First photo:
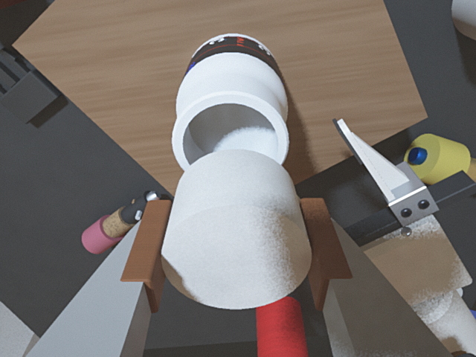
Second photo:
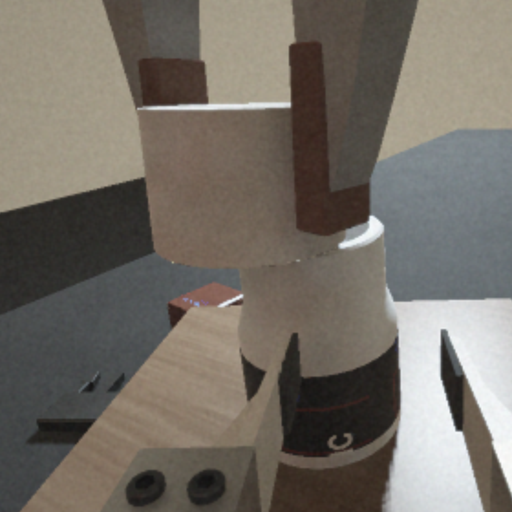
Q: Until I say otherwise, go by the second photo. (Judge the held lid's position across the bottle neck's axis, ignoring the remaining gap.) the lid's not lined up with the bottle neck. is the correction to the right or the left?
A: to the right

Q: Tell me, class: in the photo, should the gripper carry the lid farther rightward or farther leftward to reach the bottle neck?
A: It should carry it farther rightward.

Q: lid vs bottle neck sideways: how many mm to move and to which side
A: 15 mm, right

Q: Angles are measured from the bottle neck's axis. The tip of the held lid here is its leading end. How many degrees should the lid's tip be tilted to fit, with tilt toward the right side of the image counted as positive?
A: 3°

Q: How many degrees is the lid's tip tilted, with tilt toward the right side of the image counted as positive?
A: -3°

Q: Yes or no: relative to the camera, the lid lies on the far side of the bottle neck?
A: No

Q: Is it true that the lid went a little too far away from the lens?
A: No
